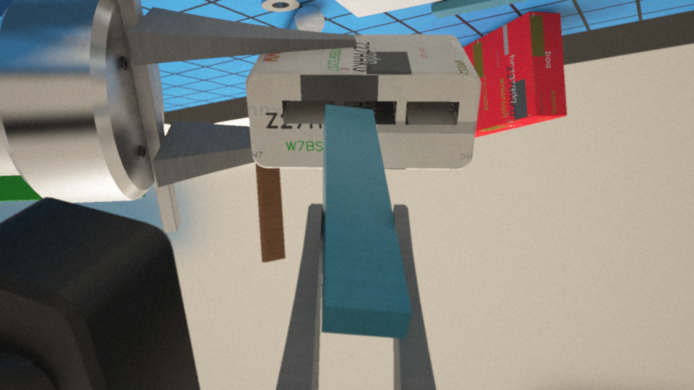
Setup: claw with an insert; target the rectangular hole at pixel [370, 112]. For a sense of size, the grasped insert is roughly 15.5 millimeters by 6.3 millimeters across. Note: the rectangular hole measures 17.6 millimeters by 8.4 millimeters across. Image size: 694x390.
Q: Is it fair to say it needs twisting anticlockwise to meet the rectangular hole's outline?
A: Yes
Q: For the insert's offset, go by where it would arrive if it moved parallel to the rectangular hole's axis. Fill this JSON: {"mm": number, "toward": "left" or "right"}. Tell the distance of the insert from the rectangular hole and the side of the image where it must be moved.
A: {"mm": 7.3, "toward": "right"}
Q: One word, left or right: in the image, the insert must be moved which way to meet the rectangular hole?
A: right
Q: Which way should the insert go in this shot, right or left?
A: It should go right.
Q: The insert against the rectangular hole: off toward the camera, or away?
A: toward the camera
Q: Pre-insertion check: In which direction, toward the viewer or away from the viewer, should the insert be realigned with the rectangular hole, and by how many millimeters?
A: Away from the viewer, 1.9 mm
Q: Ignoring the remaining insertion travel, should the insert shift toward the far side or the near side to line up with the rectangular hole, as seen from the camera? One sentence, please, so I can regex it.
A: It should shift toward the far side.
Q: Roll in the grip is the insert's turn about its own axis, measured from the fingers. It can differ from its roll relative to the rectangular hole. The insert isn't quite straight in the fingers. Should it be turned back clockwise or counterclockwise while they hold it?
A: It should be turned back counterclockwise, 8 degrees.
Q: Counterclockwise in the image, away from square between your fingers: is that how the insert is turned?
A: No
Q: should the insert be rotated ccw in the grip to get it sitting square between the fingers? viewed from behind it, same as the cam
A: yes
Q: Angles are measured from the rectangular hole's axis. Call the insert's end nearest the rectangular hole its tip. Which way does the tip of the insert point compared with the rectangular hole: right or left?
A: Left
